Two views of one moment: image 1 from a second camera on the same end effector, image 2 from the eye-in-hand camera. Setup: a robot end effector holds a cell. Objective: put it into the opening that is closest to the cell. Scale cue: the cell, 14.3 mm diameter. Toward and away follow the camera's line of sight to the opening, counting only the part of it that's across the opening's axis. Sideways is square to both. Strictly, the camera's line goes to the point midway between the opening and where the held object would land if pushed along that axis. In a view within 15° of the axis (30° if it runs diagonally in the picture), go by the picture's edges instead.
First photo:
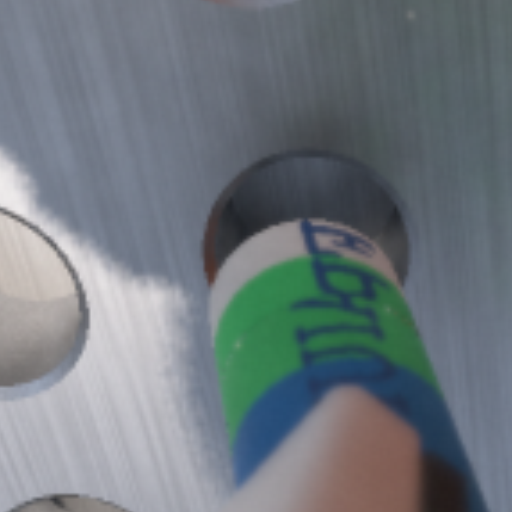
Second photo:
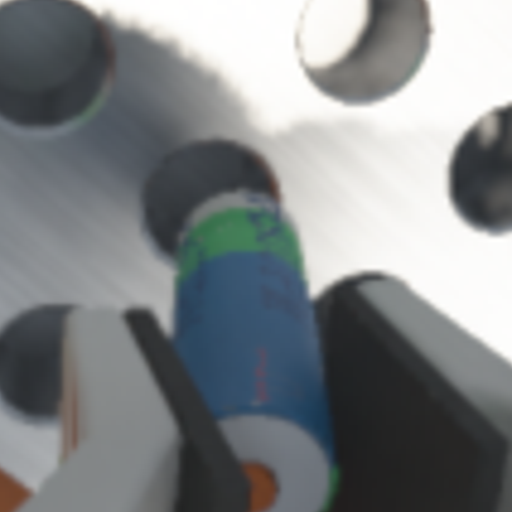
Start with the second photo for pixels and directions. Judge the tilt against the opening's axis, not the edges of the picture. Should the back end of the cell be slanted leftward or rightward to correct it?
It should be slanted rightward.

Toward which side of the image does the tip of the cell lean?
Right

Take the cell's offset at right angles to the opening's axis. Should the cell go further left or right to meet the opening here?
left

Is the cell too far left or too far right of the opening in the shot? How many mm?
Right, 0.7 mm

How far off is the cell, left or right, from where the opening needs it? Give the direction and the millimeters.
0.7 mm right

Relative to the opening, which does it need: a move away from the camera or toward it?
toward

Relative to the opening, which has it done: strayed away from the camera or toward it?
away
